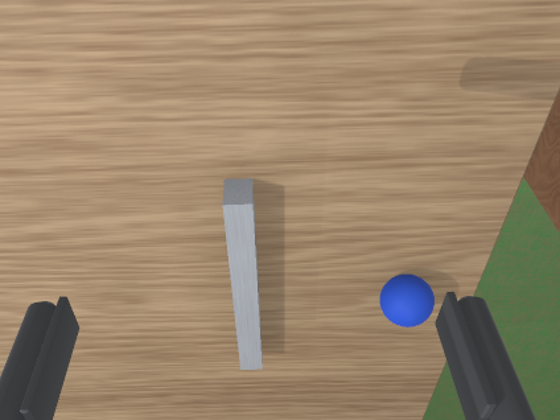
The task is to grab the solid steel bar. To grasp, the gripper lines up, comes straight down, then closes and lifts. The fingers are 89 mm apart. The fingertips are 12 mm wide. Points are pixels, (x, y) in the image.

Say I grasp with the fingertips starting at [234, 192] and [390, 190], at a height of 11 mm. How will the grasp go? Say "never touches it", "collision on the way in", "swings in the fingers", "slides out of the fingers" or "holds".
collision on the way in
